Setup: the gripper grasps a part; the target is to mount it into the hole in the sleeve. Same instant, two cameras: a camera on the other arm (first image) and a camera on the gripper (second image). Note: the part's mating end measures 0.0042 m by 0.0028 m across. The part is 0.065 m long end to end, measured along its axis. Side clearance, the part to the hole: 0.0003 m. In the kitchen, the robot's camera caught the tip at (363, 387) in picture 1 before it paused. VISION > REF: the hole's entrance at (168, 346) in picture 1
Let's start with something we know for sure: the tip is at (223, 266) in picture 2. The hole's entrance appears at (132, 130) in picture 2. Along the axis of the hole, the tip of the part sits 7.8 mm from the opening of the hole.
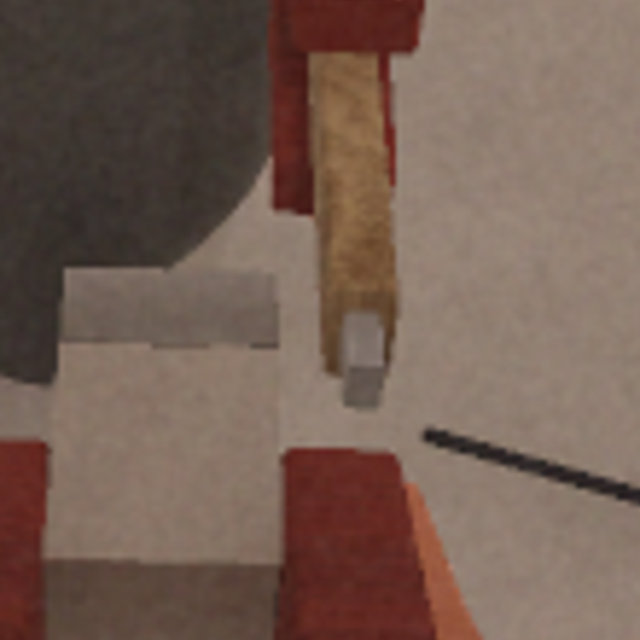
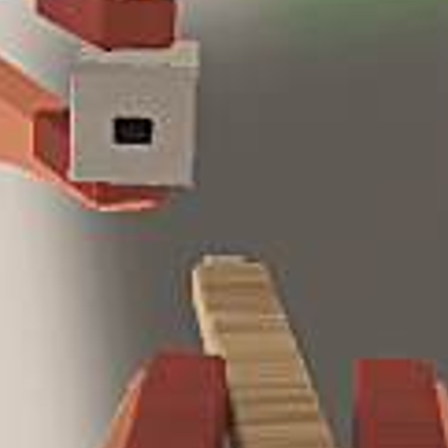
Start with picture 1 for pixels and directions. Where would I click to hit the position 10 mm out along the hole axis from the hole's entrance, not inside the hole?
(172, 242)
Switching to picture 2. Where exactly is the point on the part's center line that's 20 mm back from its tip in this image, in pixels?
(244, 330)
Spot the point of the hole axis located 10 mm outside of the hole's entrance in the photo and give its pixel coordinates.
(128, 152)
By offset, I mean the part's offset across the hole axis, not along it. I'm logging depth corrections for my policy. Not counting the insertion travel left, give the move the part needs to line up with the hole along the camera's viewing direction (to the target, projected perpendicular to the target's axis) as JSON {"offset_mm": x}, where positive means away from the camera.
{"offset_mm": -14}
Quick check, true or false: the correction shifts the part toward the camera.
True
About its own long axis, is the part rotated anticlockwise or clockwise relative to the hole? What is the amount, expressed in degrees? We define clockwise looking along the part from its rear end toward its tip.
1° anticlockwise
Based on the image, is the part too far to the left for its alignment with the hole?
No
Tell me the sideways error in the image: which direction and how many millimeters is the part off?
Right, 12 mm
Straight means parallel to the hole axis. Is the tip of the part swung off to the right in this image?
No.
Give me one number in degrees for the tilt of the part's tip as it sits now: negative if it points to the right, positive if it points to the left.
+6°
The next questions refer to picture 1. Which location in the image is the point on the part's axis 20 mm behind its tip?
(352, 219)
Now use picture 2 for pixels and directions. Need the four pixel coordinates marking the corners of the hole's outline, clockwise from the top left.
(112, 115), (153, 118), (152, 145), (111, 143)
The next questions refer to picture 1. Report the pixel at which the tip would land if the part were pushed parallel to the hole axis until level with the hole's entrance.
(368, 470)
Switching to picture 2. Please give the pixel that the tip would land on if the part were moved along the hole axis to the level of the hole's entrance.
(223, 245)
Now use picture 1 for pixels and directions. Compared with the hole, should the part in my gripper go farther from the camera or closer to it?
It should go closer to the camera.
